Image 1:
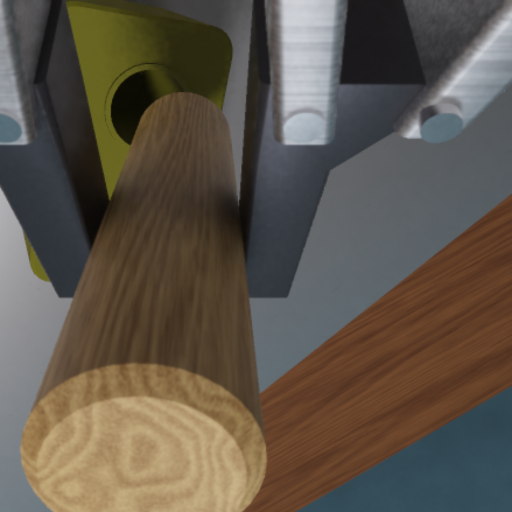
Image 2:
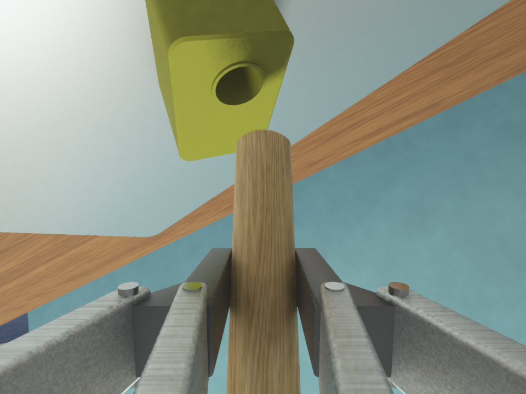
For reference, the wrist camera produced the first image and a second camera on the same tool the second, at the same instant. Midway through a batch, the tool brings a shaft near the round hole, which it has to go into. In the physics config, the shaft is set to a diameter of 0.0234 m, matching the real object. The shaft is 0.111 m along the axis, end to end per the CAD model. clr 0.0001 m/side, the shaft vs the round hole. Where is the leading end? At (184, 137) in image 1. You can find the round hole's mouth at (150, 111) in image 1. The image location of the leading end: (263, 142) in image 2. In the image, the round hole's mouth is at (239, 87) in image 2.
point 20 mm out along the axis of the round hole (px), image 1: (169, 128)
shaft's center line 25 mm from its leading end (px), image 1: (180, 170)
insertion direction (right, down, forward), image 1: [-0.34, -0.45, 0.83]
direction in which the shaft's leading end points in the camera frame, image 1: [0.00, -0.48, 0.88]
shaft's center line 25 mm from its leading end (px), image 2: (263, 196)
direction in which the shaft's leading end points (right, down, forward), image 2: [0.00, -0.93, 0.37]
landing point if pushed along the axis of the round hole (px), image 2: (239, 85)
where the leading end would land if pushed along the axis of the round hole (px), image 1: (150, 107)

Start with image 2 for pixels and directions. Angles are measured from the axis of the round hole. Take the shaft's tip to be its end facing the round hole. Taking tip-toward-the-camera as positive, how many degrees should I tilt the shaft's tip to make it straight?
4 degrees

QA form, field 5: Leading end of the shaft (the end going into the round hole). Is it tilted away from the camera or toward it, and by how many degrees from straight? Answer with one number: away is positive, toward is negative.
4°

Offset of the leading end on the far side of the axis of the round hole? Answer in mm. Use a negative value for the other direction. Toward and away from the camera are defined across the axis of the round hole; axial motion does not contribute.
-1.0
